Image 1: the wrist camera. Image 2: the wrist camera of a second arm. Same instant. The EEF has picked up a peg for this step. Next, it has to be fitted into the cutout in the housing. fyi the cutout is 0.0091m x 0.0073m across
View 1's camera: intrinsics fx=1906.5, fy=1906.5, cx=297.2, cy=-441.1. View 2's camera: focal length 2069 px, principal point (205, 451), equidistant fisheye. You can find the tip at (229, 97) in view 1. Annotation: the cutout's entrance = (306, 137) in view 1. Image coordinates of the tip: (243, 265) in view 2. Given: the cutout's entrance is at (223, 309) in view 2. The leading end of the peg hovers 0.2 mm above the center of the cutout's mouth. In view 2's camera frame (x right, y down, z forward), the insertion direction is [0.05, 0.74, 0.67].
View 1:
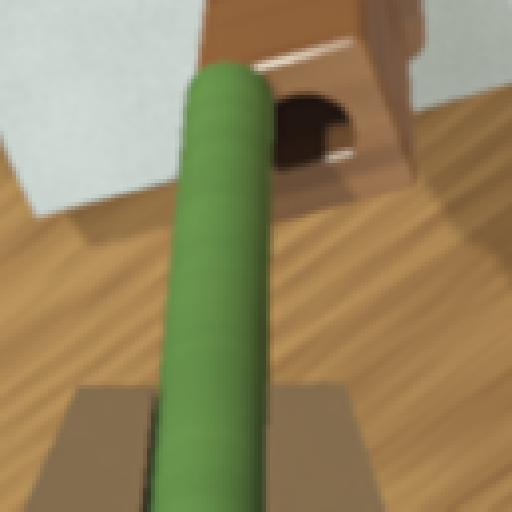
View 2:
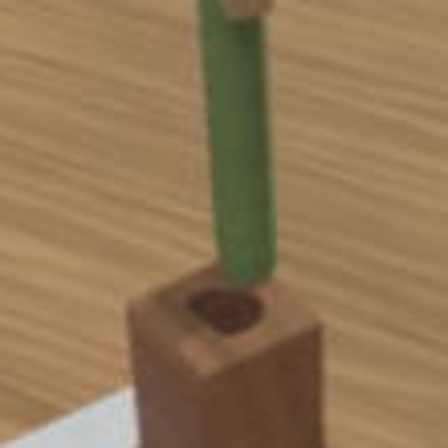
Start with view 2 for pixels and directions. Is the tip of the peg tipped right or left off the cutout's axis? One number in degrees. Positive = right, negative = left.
1

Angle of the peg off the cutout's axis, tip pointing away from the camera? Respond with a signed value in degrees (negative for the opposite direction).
1

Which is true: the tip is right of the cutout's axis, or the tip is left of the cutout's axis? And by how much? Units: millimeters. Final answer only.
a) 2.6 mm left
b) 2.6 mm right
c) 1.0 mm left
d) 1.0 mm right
b

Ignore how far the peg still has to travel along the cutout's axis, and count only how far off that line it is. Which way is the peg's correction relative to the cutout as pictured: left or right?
Left

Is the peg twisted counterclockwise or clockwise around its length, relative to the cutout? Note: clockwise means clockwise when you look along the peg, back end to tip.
clockwise

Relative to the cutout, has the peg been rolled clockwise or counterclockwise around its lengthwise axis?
clockwise

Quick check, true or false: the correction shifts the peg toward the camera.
True

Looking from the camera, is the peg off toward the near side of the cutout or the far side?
Far side

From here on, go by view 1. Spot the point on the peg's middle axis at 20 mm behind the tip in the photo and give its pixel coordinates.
(221, 238)

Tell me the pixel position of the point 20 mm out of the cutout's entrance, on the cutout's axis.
(303, 278)

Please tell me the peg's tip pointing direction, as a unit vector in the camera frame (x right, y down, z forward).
[0.00, -0.31, 0.95]

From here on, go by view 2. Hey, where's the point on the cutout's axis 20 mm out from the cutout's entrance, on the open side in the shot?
(214, 164)

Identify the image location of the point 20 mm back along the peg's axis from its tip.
(234, 123)

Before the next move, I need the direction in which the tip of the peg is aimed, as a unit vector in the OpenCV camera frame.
[0.06, 0.73, 0.68]

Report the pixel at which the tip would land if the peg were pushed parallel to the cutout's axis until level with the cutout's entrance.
(243, 266)

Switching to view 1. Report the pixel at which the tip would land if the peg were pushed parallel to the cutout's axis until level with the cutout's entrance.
(229, 95)
